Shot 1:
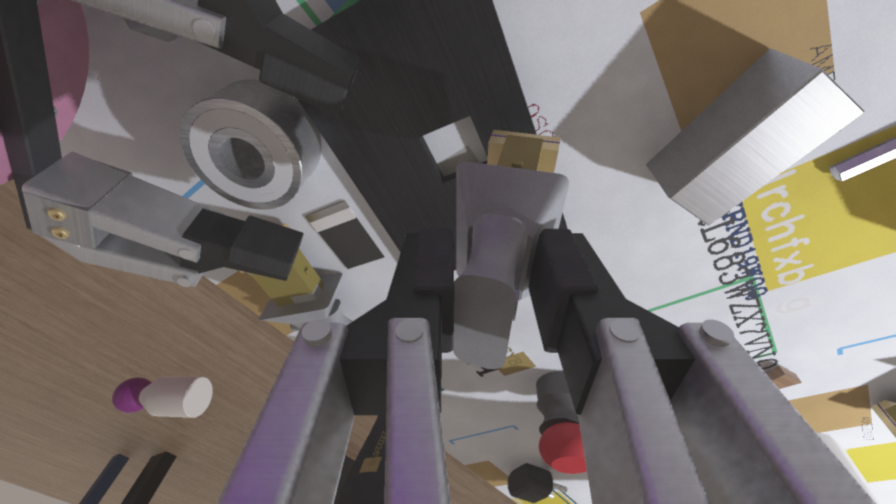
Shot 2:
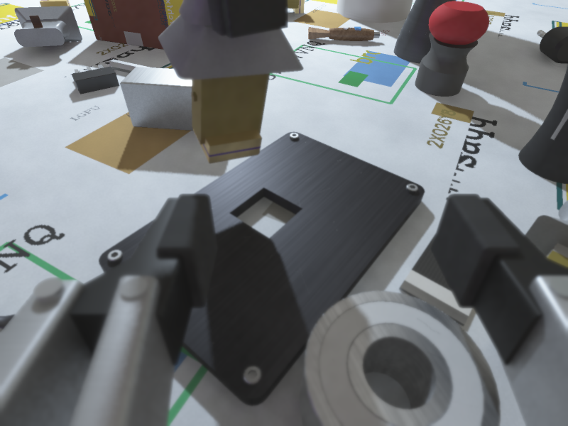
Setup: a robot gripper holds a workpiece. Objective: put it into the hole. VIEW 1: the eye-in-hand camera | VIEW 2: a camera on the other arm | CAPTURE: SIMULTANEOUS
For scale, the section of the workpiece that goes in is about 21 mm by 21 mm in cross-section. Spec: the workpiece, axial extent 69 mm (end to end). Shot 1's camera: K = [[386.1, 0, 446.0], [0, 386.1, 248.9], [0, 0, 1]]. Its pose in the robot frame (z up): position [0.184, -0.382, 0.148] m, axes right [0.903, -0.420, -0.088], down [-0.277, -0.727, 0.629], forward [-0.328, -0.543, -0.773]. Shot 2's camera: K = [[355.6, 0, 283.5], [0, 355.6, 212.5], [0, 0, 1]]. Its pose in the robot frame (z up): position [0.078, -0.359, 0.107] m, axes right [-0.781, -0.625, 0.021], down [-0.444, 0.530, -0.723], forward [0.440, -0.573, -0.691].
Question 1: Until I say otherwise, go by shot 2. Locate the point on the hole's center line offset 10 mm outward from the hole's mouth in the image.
(266,192)

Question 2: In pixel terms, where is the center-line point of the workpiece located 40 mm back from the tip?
(232,47)

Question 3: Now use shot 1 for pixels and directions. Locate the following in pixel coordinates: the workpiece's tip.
(522,161)

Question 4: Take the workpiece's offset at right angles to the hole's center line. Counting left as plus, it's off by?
-24 mm

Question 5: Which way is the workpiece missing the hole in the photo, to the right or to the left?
It's missing it to the right.

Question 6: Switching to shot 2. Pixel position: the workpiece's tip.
(225,142)

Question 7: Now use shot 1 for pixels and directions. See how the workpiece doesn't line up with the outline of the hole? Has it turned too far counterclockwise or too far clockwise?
clockwise

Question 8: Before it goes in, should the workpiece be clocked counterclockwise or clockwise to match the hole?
counterclockwise

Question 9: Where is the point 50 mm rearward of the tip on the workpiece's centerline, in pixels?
(496,265)

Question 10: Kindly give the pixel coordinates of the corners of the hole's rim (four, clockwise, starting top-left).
(418,137), (470,116), (490,165), (442,183)

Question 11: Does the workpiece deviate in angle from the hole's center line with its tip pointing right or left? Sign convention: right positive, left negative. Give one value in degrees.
11

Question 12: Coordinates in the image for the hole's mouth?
(455,151)

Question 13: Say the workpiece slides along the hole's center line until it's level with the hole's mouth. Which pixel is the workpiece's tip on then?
(519,136)

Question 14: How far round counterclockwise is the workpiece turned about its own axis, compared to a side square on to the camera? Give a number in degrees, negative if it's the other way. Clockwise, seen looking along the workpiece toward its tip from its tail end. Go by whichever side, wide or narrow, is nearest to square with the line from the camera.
6

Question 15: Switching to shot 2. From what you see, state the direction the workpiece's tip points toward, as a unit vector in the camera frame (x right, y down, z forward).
[-0.18, 0.62, 0.76]

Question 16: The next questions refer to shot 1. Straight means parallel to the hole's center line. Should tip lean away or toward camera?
away

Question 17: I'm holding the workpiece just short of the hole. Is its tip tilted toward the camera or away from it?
Toward the camera.

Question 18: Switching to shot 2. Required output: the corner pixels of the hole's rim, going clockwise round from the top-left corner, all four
(229,213), (263,187), (302,208), (269,238)

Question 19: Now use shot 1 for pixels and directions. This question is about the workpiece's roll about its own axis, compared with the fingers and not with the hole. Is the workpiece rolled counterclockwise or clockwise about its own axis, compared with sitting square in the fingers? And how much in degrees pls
Counterclockwise, 1°

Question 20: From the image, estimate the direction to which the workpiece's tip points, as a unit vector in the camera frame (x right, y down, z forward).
[0.27, -0.68, 0.69]

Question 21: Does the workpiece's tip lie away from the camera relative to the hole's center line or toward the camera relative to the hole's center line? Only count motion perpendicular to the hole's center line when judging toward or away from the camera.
Toward

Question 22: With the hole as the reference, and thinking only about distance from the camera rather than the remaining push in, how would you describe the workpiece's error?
Closer to the camera than the target

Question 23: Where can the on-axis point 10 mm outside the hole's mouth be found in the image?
(453,163)

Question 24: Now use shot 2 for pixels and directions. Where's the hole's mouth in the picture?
(266,210)

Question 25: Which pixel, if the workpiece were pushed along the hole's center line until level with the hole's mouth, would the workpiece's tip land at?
(229,182)
